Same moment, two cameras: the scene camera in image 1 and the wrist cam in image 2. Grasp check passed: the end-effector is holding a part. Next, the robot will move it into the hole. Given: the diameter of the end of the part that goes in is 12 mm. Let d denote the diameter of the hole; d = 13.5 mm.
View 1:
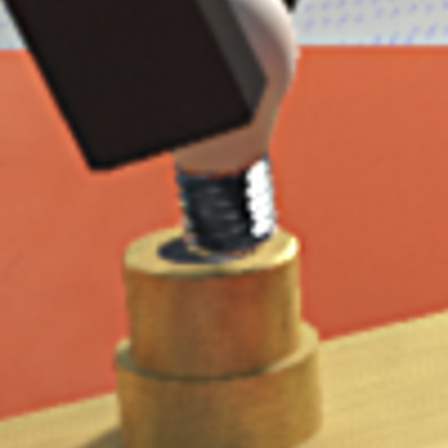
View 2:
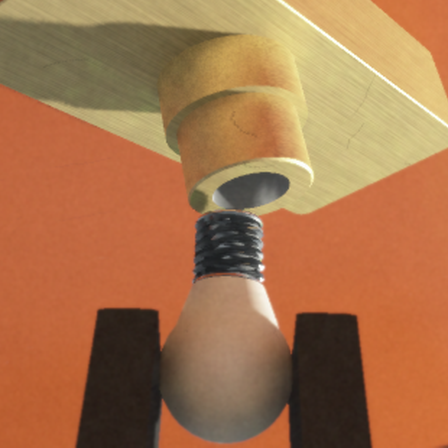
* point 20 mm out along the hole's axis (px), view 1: [197, 94]
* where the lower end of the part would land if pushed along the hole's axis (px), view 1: [231, 258]
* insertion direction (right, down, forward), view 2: [-0.18, -0.83, 0.52]
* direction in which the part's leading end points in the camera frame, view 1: [0.07, 0.91, 0.40]
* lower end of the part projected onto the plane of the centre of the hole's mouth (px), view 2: [226, 205]
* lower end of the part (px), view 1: [230, 234]
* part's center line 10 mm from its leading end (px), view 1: [222, 163]

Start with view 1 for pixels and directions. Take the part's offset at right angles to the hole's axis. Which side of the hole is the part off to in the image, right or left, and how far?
Right, 2.7 mm

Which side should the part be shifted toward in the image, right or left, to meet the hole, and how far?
Left, 2.7 mm
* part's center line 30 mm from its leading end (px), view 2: [225, 401]
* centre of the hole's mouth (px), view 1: [209, 247]
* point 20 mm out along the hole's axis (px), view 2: [275, 303]

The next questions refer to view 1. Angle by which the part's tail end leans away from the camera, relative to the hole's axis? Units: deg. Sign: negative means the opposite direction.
-11.5

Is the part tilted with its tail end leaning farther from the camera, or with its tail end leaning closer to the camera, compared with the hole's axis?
closer
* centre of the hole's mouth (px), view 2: [251, 191]
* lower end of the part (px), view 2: [229, 221]

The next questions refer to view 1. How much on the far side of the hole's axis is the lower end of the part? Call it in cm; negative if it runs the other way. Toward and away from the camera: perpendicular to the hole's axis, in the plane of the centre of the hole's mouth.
-0.51
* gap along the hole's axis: 0.32 cm

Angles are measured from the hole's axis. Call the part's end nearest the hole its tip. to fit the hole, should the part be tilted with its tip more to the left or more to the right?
left

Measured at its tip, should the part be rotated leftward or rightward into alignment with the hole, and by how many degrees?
Leftward, 2.1°

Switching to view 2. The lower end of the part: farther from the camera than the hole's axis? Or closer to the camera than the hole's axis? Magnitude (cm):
farther, 0.33 cm

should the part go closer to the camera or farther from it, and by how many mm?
closer to the camera, 3.3 mm
